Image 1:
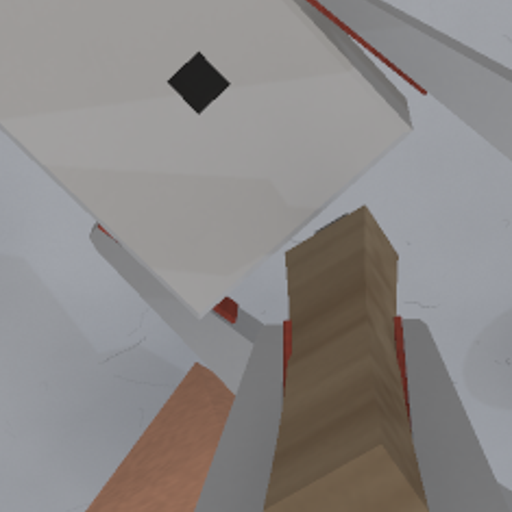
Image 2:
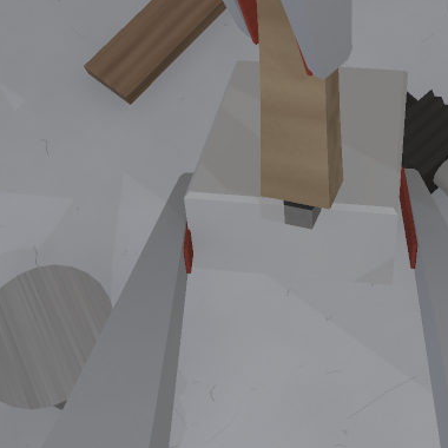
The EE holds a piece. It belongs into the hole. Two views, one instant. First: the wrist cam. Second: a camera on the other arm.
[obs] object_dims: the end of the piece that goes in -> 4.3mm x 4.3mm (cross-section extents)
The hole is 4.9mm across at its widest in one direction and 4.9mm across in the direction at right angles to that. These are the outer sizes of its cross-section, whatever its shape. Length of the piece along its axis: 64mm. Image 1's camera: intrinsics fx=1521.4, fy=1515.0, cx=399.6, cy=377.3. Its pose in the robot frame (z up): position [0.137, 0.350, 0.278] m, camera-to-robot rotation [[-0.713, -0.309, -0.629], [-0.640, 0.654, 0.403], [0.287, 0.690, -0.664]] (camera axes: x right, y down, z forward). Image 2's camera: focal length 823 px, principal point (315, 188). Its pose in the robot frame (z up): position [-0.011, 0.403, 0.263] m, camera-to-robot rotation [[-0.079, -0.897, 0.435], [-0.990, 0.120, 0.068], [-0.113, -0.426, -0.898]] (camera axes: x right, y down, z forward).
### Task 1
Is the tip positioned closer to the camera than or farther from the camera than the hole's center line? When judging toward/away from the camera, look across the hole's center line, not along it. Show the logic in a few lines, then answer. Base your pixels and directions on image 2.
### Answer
Image 2: tip at (303, 217), hole at (324, 129)
Image 1: tip at (341, 236), hole at (198, 83)
Let g be the gap along the axis, d the offset away from image 2's camera, and s the offset to the right in image 2
s ≈ -3.4 mm
In image 2 it looks -13.2 mm out along the axis: 0.82 g + 0.58 d + 0.01 s = -13.2
In image 1 it looks 20.4 mm across the axis (right is positive): -0.94 d + 0.35 s = 20.4
Solving: g = 0.2 mm, d = -23.0 mm
=> closer

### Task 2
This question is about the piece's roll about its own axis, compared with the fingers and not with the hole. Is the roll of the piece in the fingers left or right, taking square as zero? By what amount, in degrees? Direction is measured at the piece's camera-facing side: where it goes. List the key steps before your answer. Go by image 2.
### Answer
Across its tip, its midline runs from (289, 215) to (316, 220)
Square in the fingers, that would run from (293, 210) to (312, 224)
So it's rolled about 30° right
=> 30 degrees right

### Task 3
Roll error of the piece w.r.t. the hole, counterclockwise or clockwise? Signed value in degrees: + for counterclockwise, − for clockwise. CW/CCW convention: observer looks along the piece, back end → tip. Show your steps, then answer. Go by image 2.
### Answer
Across its tip, its midline runs from (289, 215) to (316, 220)
Matched to the hole, that would run from (288, 216) to (317, 218)
So it's rolled about 10° clockwise
=> -10

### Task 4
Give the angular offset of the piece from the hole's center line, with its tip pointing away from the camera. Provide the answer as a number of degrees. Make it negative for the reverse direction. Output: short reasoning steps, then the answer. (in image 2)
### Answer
Tip at (303, 217)
20 mm back along its center line: (300, 105)
If it were straight, that would be at (301, 105)
The difference has a component of 0.1 px farther from the camera
At about 4.16 px/mm, that's 0.1 / 4.16 = 0.0 mm
Its back end leans asin(0.0 / 20) = 0° that way
=> 0

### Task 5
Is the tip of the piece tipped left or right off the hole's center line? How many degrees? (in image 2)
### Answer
0 degrees

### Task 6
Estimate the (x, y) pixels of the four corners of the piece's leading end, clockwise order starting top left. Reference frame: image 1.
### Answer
(314, 231), (347, 211), (367, 242), (335, 261)

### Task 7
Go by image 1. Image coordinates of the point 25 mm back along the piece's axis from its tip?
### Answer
(342, 318)

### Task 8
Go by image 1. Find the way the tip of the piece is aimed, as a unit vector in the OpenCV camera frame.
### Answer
[-0.04, -0.41, 0.91]

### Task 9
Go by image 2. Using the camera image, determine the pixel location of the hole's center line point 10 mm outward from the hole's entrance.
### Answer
(324, 79)

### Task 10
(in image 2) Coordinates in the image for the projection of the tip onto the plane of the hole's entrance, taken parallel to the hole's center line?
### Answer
(303, 218)

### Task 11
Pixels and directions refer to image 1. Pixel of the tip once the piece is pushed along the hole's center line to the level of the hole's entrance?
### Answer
(341, 236)

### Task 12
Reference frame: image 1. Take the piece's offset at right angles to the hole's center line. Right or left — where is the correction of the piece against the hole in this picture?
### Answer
Left

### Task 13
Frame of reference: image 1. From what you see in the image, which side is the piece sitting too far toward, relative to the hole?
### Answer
The right
